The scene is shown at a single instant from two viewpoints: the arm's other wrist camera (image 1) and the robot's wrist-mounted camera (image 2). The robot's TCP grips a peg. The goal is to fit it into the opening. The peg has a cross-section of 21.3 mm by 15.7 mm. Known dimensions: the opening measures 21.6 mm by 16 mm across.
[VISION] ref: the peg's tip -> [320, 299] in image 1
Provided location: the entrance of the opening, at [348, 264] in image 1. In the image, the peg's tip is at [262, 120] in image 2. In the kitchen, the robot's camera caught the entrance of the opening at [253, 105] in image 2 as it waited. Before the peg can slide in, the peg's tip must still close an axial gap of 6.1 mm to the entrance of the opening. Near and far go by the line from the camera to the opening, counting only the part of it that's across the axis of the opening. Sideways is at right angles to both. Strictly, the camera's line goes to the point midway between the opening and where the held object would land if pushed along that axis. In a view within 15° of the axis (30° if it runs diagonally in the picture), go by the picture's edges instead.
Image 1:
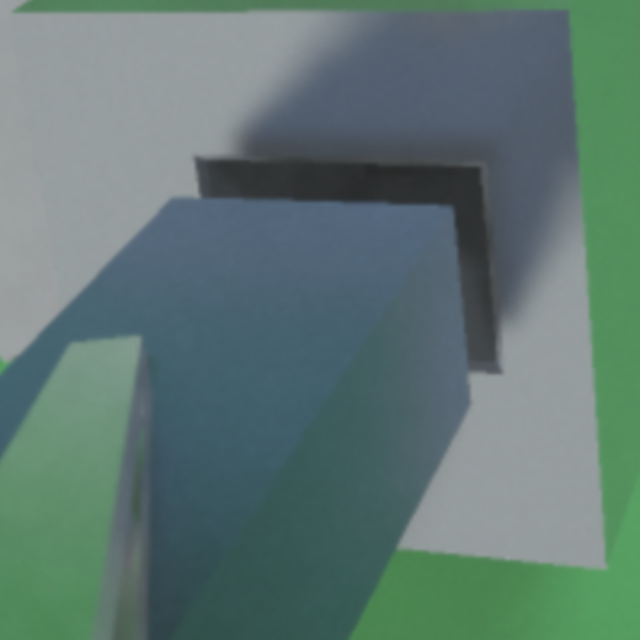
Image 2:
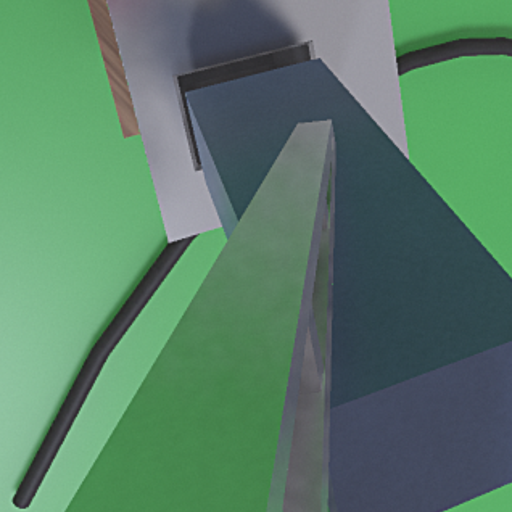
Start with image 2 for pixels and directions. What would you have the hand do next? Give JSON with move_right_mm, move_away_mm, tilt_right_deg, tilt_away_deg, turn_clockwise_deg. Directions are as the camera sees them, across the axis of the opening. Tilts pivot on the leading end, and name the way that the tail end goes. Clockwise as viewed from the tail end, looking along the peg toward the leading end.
{"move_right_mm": -0.1, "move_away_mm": 0.0, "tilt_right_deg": 0, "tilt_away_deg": 0, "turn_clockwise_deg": 0}
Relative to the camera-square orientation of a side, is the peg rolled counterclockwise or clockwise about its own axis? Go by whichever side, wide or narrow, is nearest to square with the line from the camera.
clockwise
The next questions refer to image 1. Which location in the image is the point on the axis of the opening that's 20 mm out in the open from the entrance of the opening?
[254, 393]
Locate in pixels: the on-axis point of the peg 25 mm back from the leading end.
[189, 480]
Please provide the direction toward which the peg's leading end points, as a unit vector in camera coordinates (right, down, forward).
[0.35, -0.39, 0.85]
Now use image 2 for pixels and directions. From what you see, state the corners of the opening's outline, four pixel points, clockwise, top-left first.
[177, 78], [309, 44], [324, 131], [198, 167]
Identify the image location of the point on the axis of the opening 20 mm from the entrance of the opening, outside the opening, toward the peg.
[284, 157]
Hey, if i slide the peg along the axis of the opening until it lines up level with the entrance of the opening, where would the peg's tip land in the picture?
[254, 105]
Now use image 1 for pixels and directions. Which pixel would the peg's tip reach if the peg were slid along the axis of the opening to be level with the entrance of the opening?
[346, 263]
